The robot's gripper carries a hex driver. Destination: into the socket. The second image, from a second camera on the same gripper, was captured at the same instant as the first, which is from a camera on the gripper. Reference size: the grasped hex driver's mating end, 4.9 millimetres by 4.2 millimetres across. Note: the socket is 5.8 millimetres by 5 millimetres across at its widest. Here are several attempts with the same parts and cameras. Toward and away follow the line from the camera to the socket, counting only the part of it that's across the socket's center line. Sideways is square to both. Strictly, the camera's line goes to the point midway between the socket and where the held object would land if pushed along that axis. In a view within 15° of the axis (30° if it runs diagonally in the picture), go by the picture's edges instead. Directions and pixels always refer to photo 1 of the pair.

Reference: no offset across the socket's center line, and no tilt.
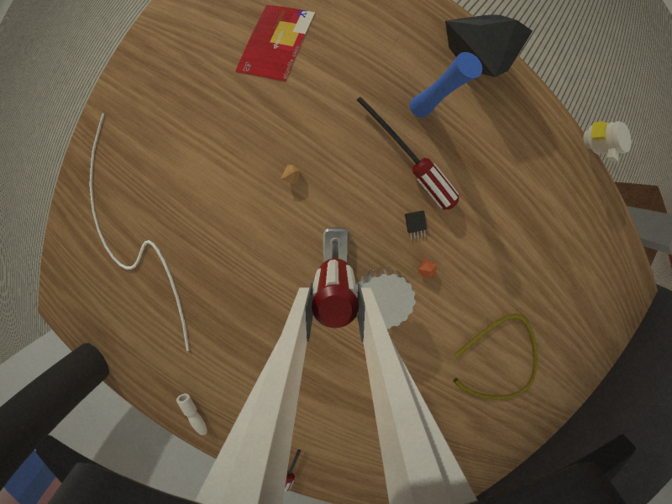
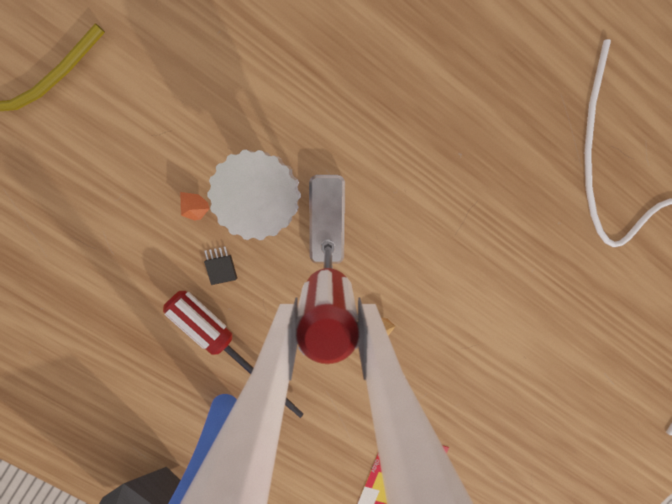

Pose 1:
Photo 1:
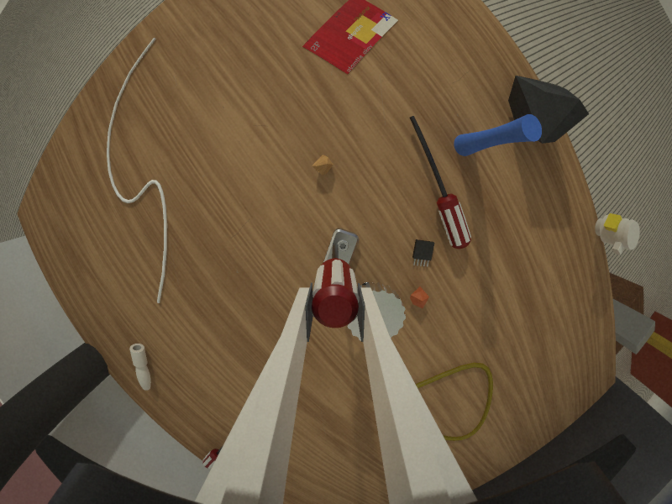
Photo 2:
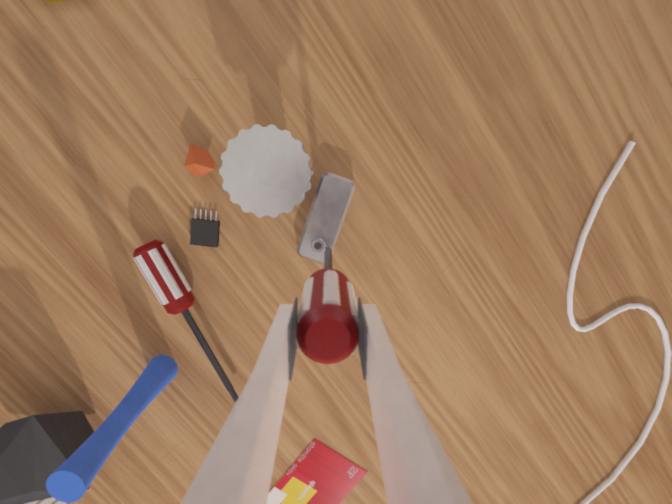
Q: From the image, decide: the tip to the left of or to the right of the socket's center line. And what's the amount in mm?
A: left, 6.8 mm

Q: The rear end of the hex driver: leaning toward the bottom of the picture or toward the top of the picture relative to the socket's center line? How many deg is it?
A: 0.0°

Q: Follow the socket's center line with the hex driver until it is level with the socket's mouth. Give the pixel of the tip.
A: [335, 244]

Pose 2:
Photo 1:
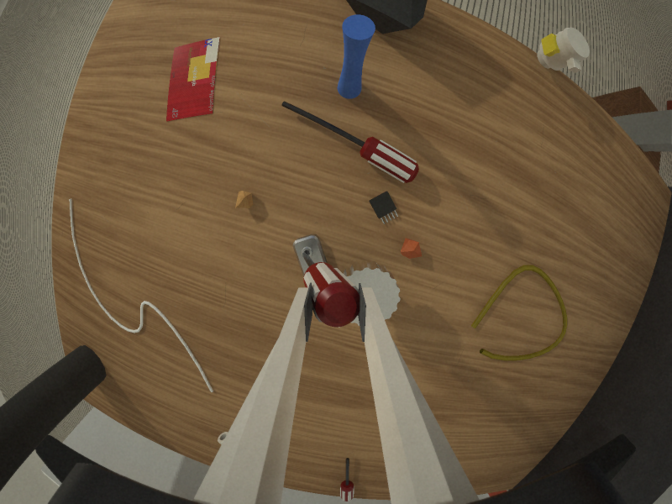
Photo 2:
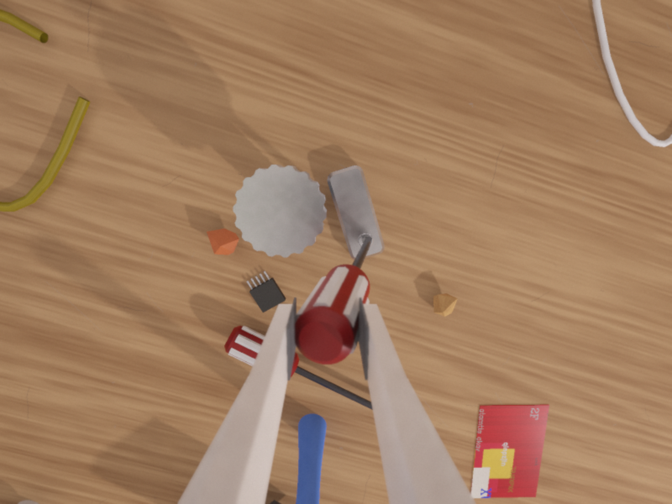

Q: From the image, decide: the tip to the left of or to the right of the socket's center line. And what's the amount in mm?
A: left, 1.2 mm

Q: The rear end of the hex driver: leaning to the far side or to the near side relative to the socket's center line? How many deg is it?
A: near side, 8.6°

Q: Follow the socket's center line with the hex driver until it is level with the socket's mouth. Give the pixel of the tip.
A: [304, 254]

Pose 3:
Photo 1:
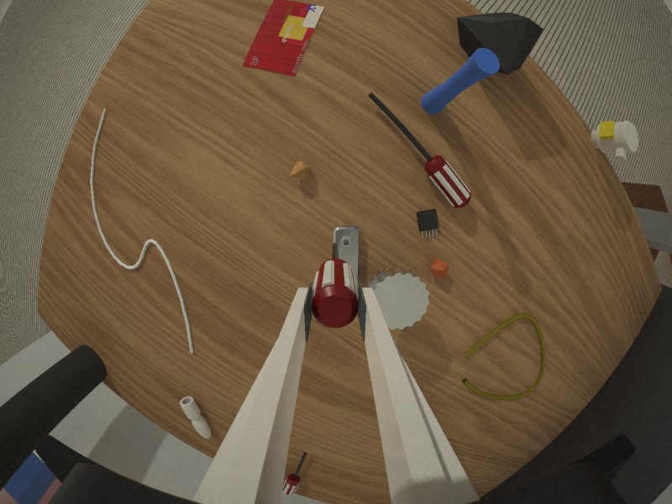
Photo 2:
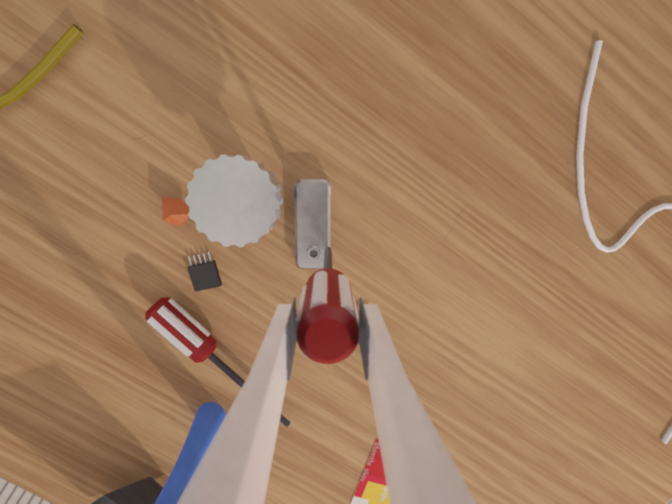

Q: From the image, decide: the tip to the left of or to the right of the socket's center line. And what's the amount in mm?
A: left, 9.5 mm

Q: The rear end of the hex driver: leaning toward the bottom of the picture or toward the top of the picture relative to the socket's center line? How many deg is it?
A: 0.0°

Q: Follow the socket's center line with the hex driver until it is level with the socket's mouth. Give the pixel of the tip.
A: [335, 245]
